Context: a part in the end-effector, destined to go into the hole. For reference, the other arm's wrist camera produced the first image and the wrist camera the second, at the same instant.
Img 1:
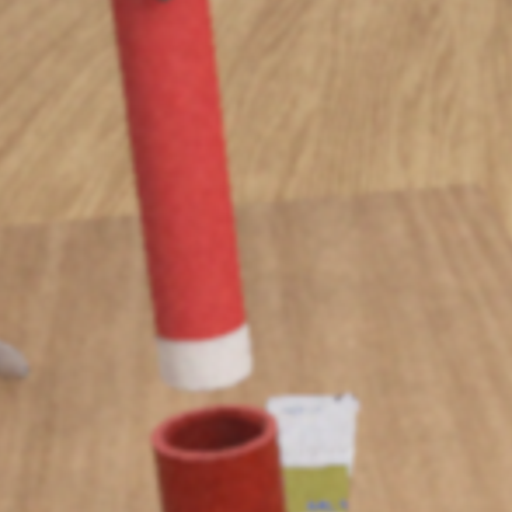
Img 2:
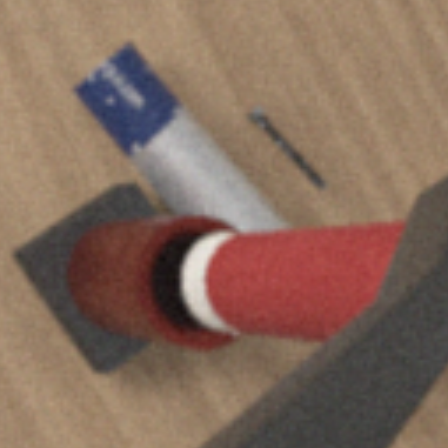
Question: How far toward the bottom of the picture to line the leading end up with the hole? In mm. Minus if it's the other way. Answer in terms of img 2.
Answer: 0.3
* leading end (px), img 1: (206, 376)
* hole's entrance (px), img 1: (215, 429)
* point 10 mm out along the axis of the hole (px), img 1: (209, 382)
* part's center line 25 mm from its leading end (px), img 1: (191, 252)
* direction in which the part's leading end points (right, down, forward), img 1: [0.06, 0.93, 0.37]
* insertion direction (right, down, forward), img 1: [0.06, 0.93, 0.38]
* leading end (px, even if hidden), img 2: (227, 282)
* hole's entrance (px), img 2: (201, 282)
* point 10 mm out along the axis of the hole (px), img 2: (222, 283)
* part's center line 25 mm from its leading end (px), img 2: (291, 284)
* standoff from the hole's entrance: 11.4 mm
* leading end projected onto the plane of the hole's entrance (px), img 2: (202, 281)
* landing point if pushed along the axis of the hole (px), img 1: (213, 430)
